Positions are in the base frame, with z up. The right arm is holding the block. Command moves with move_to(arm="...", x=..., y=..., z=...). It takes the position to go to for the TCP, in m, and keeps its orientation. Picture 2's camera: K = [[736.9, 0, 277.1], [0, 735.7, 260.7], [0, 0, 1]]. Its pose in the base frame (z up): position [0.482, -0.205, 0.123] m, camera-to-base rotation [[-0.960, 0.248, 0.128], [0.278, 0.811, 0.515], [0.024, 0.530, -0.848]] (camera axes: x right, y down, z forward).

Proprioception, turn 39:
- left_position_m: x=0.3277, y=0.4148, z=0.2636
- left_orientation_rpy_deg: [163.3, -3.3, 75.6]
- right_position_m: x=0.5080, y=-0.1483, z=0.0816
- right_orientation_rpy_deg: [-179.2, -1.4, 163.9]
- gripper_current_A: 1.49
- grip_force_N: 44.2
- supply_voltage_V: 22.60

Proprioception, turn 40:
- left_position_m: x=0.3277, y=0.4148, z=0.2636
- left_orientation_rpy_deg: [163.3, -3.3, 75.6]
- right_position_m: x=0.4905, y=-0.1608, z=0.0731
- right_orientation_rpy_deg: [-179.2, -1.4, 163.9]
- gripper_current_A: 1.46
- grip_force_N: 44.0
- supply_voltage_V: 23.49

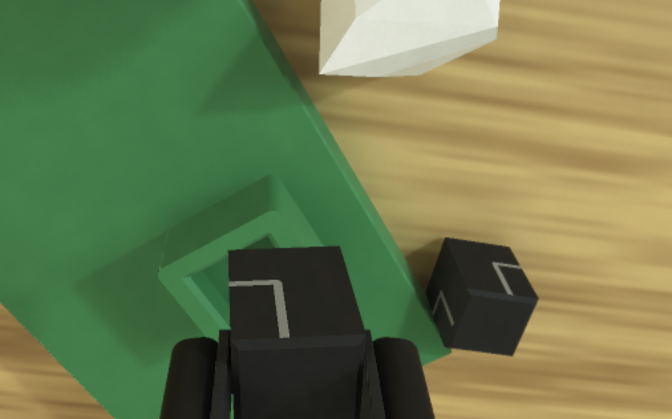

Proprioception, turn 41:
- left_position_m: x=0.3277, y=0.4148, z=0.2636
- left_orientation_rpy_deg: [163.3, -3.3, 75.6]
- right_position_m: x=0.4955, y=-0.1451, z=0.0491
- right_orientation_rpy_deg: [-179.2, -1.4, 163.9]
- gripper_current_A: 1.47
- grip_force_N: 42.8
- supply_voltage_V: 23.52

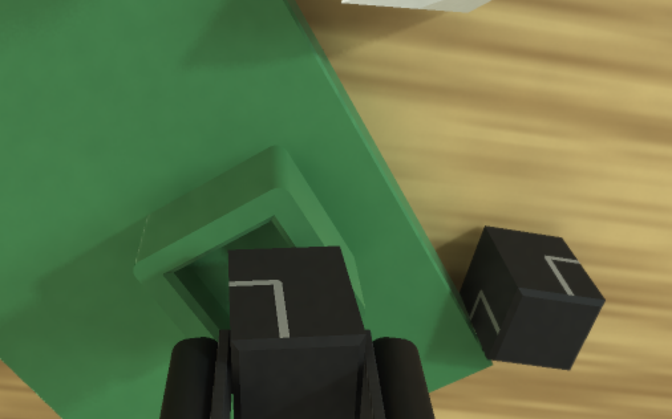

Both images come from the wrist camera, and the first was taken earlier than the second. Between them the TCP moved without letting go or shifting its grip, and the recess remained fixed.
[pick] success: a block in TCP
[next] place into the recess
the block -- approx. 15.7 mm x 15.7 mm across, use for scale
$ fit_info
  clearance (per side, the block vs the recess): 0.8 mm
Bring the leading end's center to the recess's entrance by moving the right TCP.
move_to(arm="right", x=0.5008, y=-0.1438, z=0.0452)
